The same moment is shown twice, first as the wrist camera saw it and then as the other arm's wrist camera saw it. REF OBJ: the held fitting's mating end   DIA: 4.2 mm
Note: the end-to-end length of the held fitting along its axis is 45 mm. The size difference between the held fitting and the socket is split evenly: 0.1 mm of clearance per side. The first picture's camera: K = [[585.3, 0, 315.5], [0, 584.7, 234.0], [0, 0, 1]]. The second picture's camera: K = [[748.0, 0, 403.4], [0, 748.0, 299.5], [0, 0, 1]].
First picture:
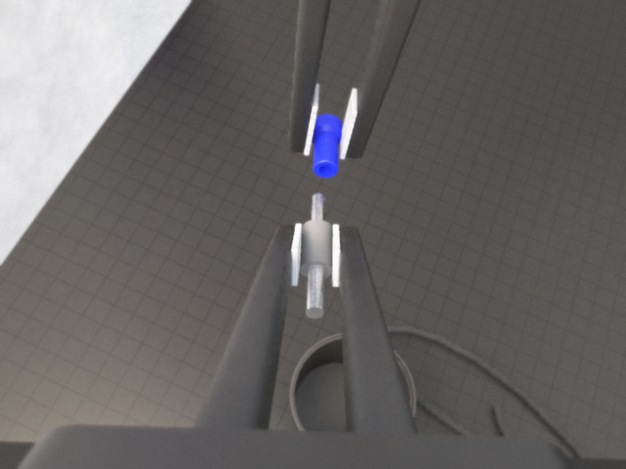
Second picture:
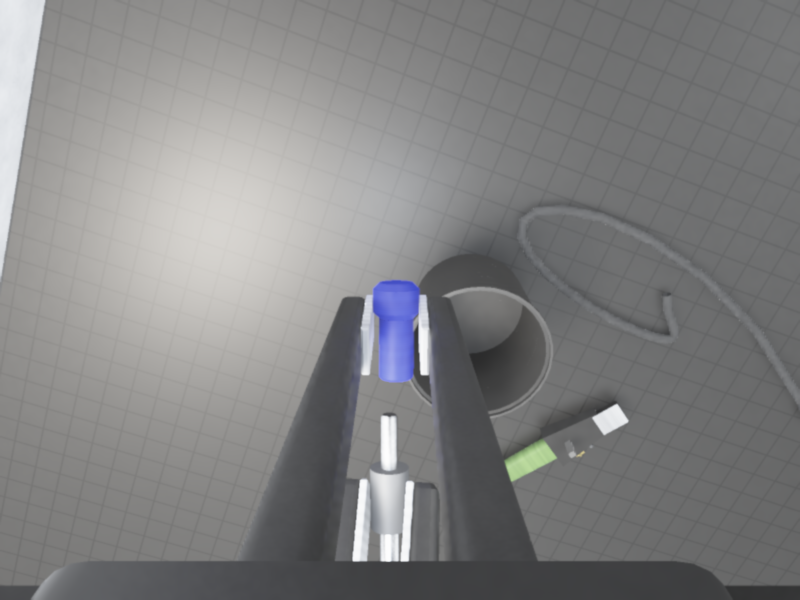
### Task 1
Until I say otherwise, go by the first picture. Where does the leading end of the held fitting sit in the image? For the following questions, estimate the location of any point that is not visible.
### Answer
(318, 196)
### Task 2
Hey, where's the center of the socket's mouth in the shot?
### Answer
(325, 169)
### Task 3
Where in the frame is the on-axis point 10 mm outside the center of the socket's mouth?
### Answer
(324, 191)
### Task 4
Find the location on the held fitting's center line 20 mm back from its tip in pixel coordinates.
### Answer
(316, 243)
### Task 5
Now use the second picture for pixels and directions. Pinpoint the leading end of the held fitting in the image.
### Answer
(389, 414)
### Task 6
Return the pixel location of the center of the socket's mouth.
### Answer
(396, 377)
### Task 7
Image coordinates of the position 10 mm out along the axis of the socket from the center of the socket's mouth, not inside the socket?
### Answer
(396, 416)
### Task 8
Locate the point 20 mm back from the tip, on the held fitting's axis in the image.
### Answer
(389, 488)
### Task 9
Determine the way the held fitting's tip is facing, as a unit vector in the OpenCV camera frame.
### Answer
[0.00, -0.99, -0.16]
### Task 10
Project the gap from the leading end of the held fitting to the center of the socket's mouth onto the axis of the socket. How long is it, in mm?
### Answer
10.5 mm
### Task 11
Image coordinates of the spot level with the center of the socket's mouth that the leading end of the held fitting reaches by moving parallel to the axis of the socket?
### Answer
(389, 374)
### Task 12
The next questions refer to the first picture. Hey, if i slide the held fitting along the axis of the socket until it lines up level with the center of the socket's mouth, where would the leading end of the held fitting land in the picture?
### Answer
(319, 174)
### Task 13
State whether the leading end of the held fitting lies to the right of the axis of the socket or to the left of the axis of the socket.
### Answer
Left
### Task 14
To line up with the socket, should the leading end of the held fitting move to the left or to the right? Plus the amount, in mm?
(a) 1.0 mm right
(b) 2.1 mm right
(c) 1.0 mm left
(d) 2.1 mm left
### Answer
b
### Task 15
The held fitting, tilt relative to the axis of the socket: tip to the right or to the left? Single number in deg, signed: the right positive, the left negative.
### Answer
0
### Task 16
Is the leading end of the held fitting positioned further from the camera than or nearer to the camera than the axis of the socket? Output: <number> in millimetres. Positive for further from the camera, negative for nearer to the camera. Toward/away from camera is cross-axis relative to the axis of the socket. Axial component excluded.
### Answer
2.5
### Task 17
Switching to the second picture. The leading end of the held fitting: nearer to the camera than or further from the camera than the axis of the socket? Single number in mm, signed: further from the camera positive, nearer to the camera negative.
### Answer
2.7
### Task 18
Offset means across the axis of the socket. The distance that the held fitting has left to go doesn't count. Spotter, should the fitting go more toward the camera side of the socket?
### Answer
Yes
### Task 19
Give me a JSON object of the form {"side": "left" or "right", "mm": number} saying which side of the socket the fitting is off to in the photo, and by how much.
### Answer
{"side": "left", "mm": 1.8}
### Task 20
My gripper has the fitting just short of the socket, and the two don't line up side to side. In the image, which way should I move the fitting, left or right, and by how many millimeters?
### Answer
Right, 1.8 mm
